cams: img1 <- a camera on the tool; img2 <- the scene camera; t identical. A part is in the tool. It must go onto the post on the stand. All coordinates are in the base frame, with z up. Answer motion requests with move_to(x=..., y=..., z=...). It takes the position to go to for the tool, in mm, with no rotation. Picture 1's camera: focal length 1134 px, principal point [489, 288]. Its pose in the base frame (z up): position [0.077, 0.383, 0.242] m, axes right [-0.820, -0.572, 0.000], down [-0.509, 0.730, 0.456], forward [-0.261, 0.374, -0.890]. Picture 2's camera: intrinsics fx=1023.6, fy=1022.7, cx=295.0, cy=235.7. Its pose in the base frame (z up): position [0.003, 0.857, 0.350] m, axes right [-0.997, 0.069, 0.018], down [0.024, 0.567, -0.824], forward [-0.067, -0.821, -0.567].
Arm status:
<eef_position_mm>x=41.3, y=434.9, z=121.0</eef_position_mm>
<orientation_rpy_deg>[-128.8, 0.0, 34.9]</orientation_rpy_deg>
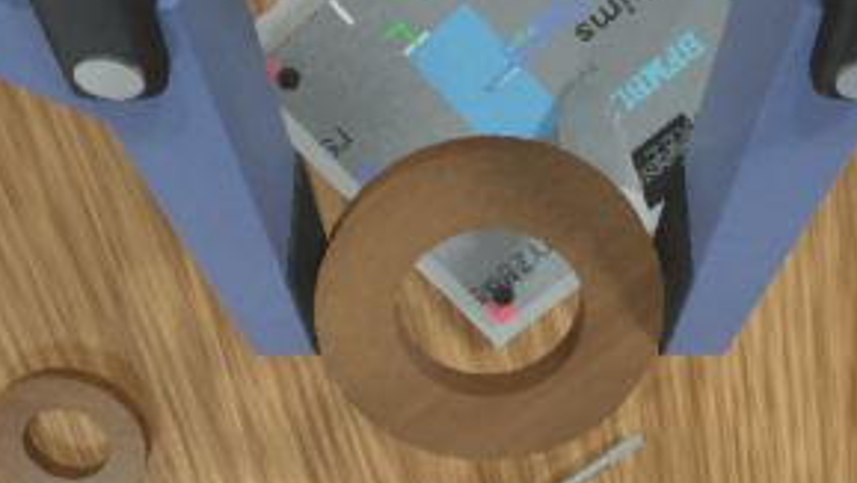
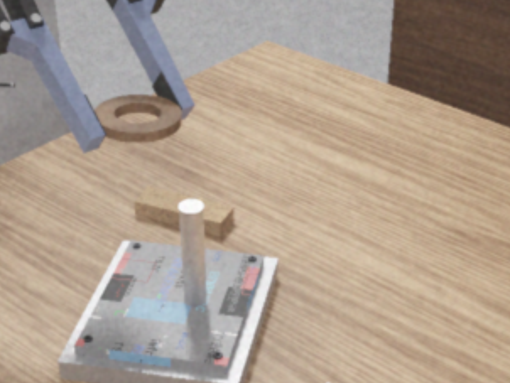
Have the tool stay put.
move_to(x=41.3, y=434.9, z=121.0)
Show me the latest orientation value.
[-128.8, 0.0, 34.9]
